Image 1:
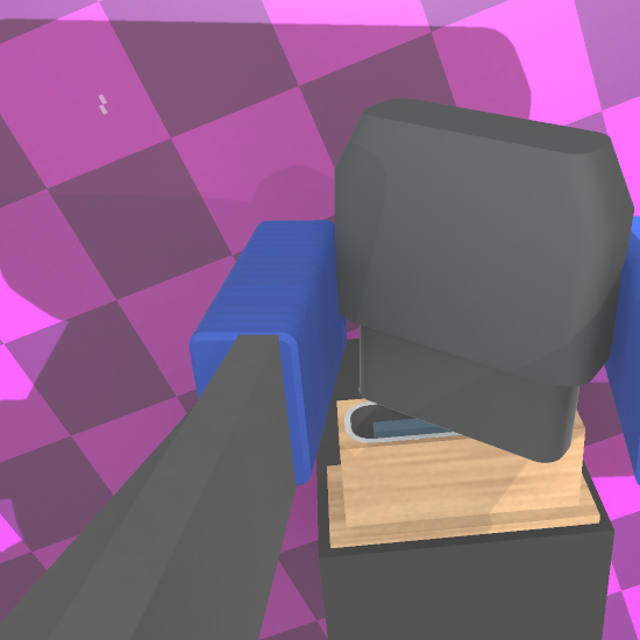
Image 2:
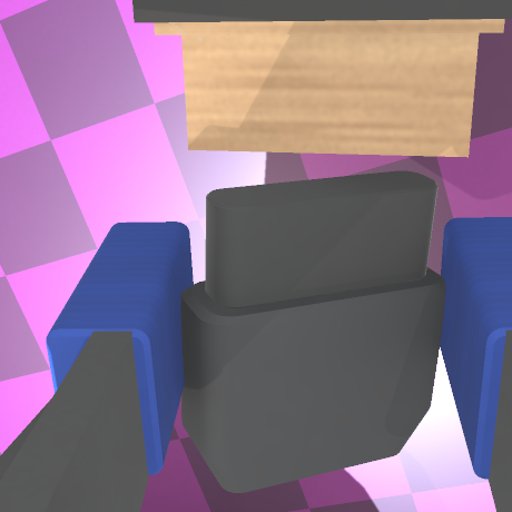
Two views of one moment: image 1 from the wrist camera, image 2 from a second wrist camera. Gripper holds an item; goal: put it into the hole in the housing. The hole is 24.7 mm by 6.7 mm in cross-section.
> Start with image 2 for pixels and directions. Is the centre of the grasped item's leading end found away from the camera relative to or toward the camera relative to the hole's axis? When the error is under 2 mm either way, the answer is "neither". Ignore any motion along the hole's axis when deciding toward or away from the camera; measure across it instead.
toward

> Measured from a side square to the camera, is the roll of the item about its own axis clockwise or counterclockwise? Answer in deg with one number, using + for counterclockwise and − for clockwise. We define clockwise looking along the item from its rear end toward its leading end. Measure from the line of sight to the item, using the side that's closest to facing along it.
-29.3

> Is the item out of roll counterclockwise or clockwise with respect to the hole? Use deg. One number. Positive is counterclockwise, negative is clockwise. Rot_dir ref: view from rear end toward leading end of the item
-36.8

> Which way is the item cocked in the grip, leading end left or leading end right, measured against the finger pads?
right

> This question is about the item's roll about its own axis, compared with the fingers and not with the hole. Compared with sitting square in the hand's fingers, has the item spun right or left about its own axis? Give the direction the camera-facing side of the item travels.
right

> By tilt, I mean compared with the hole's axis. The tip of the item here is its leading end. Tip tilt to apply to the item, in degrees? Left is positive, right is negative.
+3.6°

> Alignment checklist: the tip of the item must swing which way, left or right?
left

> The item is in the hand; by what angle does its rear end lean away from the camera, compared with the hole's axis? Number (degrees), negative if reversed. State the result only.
1.4
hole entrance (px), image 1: x=457, y=414
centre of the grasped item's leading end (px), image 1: x=460, y=416
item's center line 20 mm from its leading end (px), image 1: x=473, y=247
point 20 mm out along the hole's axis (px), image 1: x=456, y=257
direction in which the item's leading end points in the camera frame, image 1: [-0.03, 0.87, 0.49]
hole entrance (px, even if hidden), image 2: x=330, y=142
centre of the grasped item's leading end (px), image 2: x=326, y=187
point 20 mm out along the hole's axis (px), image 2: x=328, y=319
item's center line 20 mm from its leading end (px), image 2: x=312, y=363
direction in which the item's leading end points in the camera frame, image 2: [0.03, -0.89, -0.46]
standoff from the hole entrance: 3.3 mm
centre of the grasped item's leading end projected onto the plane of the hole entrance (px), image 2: x=326, y=154
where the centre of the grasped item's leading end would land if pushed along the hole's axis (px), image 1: x=460, y=441
